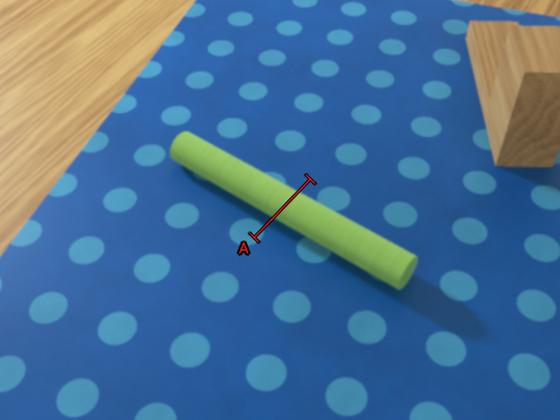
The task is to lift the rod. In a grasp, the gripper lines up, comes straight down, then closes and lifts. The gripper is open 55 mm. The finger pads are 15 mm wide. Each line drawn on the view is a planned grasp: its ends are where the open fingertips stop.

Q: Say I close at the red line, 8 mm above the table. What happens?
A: It's held firmly, and lifts cleanly.
